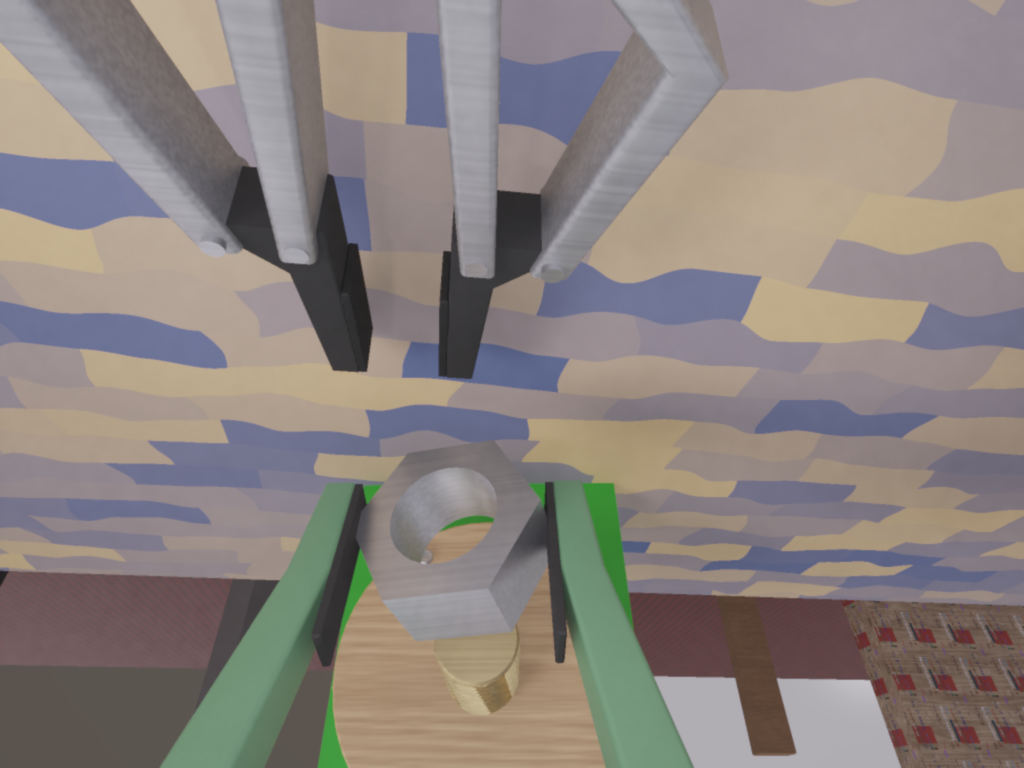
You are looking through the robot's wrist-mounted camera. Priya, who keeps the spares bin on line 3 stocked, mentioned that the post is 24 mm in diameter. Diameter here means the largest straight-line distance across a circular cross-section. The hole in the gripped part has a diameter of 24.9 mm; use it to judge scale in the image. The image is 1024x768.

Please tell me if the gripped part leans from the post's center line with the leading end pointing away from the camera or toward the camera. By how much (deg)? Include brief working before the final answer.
Leading end at (468, 558)
20 mm back along its center line: (443, 513)
If it were straight, that would be at (463, 524)
The difference has a component of 15.8 px away from the camera
At about 4.17 px/mm, that's 15.8 / 4.17 = 3.8 mm
Its back end leans asin(3.8 / 20) = 11° that way, so its leading end points toward the camera
Answer: Toward, 11°
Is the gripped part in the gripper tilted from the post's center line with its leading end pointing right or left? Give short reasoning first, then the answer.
Leading end at (468, 558)
20 mm back along its center line: (443, 513)
If it were straight, that would be at (463, 524)
The difference has a component of 18.1 px left
At about 4.56 px/mm, that's 18.1 / 4.56 = 4.0 mm
Its back end leans asin(4.0 / 20) = 12° that way, so its leading end points right
Answer: Right
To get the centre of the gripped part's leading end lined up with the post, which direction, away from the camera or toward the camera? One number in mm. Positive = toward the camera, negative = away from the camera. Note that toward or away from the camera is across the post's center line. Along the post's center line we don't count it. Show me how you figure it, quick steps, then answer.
Leading end at (468, 558), post at (476, 638)
Gap along the axis ≈ 26.7 mm
Pushed straight on, it lands at (474, 594)
Its miss has a component of 43.0 px away from the camera
Scale that way ≈ 3.71 px/mm
Offset = 43.0 / 3.71 = 11.6 mm
Answer: 11.6
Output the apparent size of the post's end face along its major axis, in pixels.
85 px
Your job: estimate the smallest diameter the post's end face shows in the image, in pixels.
80 px
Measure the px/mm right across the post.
3.7
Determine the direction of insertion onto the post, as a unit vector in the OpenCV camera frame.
[0.00, 0.62, 0.79]
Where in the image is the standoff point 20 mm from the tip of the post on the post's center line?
(472, 615)
